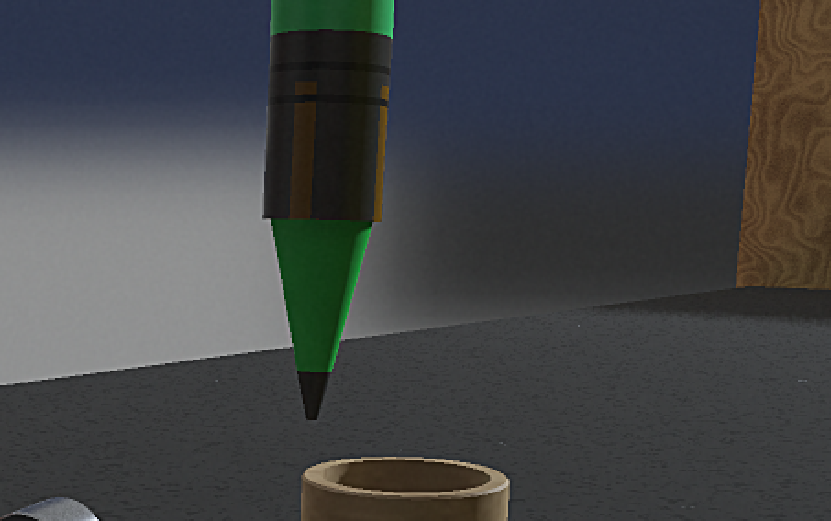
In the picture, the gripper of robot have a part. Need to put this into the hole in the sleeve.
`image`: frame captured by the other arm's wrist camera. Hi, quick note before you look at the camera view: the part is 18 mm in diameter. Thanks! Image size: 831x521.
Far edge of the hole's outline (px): (402, 459)
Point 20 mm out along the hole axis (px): (409, 341)
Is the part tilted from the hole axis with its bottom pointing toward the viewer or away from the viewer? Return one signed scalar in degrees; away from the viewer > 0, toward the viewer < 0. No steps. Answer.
-2
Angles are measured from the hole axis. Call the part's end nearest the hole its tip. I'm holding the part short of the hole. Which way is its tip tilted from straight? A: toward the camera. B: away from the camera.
A
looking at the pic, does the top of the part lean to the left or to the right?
right
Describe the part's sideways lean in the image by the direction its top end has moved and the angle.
Right, 2°
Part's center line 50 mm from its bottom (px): (328, 87)
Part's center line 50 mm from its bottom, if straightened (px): (318, 86)
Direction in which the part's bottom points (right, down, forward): [-0.03, 0.98, 0.20]
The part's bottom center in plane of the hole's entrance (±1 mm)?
No
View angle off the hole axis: 79 degrees
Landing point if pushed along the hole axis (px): (310, 460)
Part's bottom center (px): (311, 419)
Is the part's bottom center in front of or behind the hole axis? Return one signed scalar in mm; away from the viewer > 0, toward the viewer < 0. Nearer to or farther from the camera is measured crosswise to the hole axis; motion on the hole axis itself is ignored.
10.2
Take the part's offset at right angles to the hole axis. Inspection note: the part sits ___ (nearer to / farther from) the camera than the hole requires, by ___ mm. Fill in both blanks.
Farther from, 10.2 mm
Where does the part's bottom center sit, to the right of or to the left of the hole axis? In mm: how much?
Left, 14.3 mm
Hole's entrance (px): (404, 475)
